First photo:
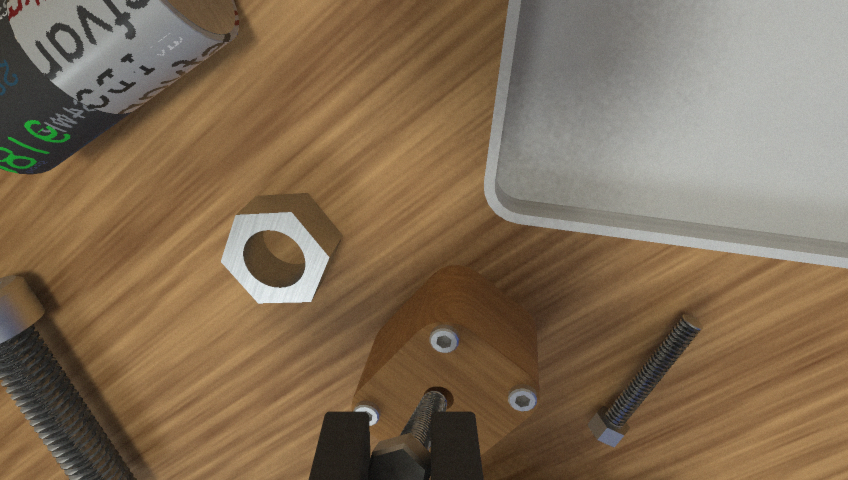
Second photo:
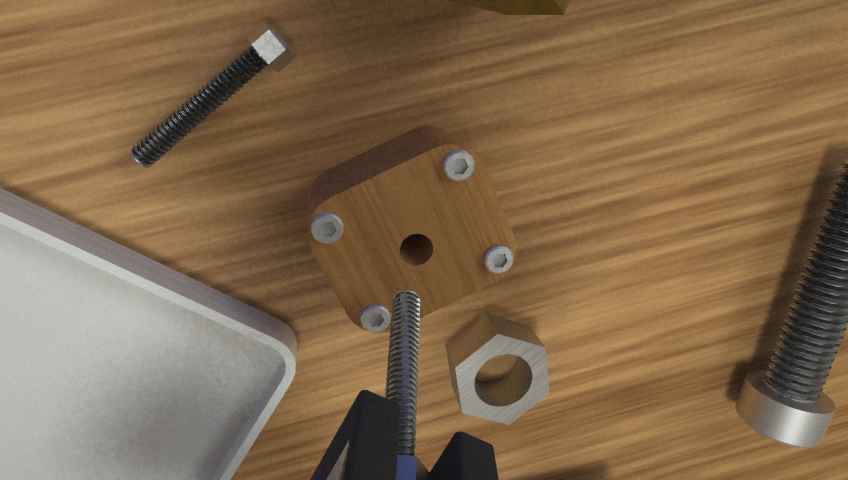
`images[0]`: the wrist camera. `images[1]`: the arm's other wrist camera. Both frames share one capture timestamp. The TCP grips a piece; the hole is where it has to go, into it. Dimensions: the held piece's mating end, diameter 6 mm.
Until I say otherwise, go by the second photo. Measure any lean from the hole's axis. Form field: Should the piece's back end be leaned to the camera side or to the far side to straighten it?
The back end should be leaned 19° to the camera side.
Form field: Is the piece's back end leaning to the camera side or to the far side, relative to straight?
The back end leans 19° to the far side.
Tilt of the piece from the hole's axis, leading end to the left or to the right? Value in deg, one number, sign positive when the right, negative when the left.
17
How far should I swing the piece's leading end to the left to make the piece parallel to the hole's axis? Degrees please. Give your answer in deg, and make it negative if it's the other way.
17
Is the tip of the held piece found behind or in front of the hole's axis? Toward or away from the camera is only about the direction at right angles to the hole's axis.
behind
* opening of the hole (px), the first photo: (438, 398)
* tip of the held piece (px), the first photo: (434, 403)
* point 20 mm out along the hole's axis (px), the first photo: (427, 459)
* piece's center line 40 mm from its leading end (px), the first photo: (400, 469)
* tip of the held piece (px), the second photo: (406, 298)
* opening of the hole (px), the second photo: (416, 249)
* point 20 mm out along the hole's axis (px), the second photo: (432, 284)
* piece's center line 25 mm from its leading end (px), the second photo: (400, 400)
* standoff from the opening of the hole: 11 mm
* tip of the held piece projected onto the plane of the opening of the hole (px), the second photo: (399, 278)
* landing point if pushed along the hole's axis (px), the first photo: (439, 373)
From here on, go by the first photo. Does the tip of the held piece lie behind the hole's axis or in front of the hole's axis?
in front
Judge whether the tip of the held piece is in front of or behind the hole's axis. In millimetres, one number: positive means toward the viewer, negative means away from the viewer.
8
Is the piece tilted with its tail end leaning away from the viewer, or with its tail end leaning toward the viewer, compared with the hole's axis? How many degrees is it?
toward, 25 degrees
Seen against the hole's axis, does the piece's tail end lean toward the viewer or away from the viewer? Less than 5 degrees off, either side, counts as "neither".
toward
